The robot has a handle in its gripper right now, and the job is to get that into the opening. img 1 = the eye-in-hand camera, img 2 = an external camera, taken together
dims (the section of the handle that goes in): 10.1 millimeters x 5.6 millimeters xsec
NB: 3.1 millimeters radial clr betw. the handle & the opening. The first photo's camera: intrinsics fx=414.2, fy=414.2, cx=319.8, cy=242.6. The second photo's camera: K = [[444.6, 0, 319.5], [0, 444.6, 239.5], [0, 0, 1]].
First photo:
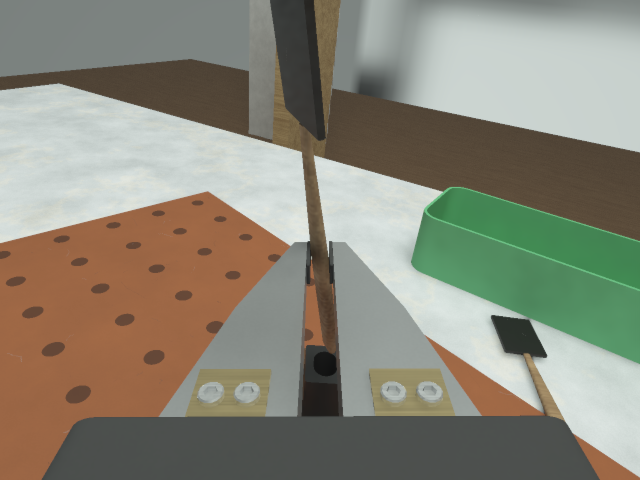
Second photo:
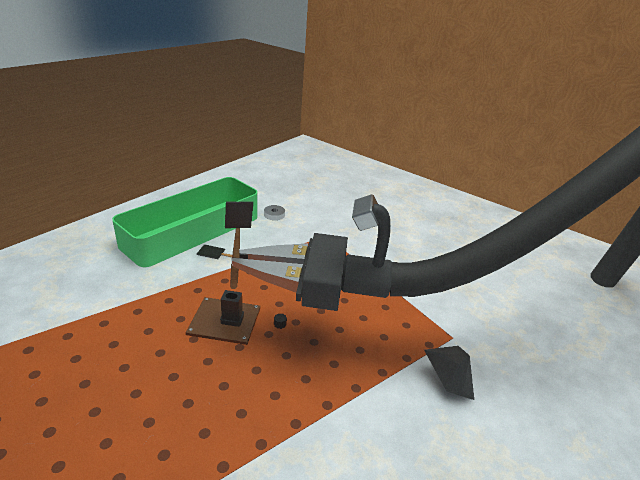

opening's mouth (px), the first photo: (325, 363)
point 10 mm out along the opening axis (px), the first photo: (327, 349)
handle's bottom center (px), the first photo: (330, 348)

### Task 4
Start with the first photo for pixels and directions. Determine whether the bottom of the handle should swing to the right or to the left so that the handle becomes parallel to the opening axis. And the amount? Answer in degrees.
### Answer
left, 9.6 deg
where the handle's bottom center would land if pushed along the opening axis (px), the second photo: (233, 295)
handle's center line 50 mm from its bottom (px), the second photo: (235, 263)

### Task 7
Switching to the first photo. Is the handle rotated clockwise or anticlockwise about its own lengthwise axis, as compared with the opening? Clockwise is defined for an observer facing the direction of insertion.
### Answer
anticlockwise

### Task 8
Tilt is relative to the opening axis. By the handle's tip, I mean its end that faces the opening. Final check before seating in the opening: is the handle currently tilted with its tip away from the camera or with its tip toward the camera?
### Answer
It is tilted with its tip 8.8° away from the camera.

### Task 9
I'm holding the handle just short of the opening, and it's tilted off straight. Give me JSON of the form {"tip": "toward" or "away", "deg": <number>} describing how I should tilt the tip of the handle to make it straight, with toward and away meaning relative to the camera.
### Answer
{"tip": "toward", "deg": 8.8}
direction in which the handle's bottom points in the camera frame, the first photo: [0.09, 0.78, 0.62]
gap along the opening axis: 13.6 mm

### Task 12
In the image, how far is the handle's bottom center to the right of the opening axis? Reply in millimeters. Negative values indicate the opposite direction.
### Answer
1.6

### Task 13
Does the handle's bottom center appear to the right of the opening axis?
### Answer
yes
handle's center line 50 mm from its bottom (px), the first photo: (321, 273)
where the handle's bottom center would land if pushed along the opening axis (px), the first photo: (327, 368)
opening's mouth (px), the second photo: (231, 295)

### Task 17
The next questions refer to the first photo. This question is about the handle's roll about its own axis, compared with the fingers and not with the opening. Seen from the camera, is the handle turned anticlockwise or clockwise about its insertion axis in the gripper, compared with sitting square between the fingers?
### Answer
Anticlockwise

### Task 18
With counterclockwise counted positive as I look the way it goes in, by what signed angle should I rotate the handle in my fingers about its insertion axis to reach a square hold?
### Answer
-21.9°
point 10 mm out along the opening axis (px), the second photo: (231, 290)

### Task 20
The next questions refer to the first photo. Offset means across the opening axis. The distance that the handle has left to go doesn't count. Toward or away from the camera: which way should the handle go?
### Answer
Away from the camera

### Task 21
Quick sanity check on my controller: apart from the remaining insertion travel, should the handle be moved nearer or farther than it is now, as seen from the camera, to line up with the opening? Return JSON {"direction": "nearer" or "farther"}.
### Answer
{"direction": "farther"}
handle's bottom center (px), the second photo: (233, 287)

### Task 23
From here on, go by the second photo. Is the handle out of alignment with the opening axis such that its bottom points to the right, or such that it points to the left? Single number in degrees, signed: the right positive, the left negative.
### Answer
-3.7

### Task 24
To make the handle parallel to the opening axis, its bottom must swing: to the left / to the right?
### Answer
right

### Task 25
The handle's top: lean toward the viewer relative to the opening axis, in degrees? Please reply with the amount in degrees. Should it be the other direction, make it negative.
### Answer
12.4

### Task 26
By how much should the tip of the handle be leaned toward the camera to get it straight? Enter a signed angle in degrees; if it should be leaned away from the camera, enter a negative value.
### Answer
12.4°

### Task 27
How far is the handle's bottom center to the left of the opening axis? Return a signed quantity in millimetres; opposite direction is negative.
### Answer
-3.1
